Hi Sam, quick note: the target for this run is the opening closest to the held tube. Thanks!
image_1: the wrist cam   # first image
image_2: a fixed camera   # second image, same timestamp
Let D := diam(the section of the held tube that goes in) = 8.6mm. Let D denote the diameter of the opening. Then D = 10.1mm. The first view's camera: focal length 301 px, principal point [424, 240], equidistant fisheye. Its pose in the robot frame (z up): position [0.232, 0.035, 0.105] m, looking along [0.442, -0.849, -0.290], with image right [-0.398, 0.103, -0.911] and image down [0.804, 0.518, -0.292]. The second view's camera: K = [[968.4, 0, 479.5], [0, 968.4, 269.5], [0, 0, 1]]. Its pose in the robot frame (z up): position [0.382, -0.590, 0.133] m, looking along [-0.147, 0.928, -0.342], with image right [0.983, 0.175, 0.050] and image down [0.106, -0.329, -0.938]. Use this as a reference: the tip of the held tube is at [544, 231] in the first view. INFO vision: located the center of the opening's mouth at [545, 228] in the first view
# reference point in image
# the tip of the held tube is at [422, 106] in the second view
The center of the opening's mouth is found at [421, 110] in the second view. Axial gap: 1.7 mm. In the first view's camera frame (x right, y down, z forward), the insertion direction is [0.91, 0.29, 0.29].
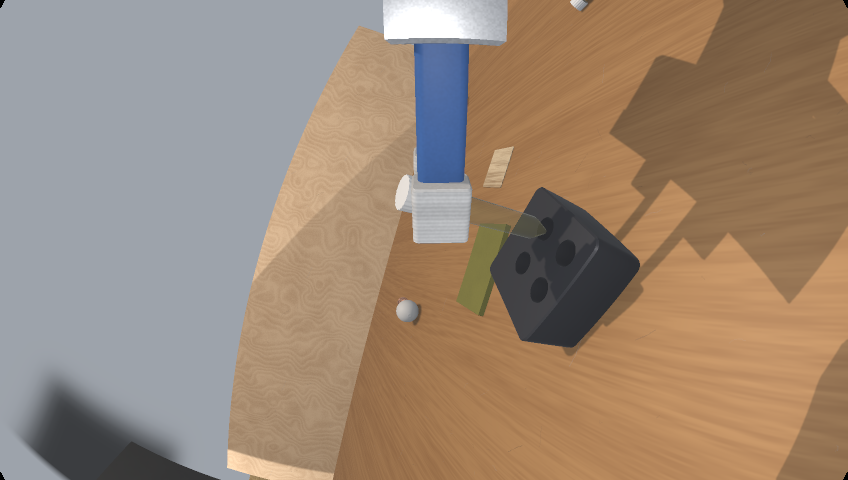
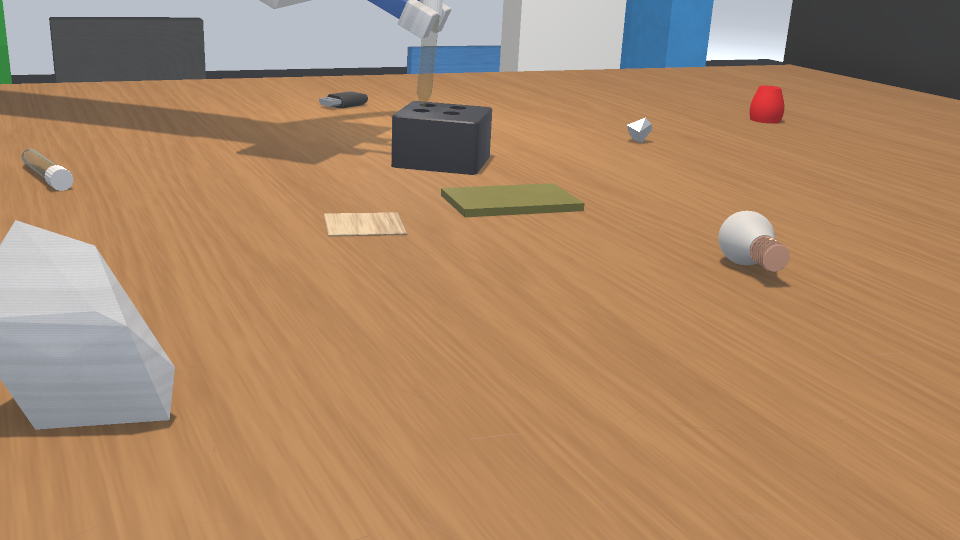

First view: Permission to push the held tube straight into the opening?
No. Swing the held tube's back end 5 deg up in the image and 9 deg away from the camera, pivoting on its tip. Shift the held tube 0.9 mm up in the image and 2.3 mm away from the camera. Then push it straight in.
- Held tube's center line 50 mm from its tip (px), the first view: [432, 199]
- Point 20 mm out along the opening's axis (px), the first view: [505, 212]
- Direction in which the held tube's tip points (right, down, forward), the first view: [0.89, 0.17, 0.42]
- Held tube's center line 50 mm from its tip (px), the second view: [431, 16]
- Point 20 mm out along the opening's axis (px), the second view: [422, 74]
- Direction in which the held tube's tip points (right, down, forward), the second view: [-0.11, 0.98, 0.18]
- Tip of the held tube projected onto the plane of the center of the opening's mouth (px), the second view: [422, 109]
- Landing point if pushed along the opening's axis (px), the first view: [547, 232]
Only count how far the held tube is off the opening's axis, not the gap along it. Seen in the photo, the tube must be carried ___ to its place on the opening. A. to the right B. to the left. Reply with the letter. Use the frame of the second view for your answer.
B
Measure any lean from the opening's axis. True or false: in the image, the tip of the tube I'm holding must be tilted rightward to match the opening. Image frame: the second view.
True
